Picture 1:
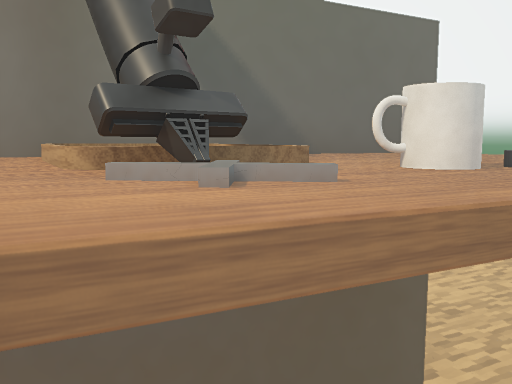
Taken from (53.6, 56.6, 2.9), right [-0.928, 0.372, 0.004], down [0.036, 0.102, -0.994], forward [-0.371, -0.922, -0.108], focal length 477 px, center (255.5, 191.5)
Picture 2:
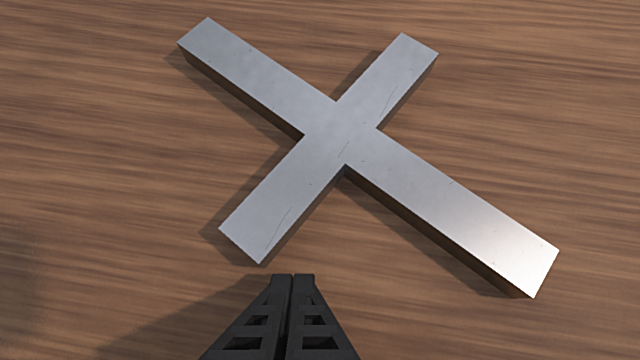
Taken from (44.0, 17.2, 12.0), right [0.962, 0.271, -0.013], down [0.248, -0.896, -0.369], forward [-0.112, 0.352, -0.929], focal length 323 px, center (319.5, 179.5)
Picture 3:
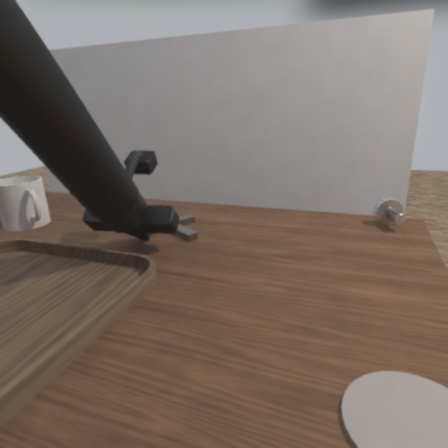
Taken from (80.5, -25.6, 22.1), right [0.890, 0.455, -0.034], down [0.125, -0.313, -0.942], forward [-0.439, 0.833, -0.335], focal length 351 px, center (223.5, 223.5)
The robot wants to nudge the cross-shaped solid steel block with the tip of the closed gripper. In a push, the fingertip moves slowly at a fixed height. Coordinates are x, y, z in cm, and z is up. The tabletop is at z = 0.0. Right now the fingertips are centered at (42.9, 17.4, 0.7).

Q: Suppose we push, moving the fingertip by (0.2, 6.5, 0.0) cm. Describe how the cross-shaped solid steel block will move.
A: It slides along with almost no turn.

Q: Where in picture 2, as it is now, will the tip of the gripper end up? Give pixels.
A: (346, 129)

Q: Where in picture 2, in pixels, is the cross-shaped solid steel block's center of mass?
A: (339, 139)
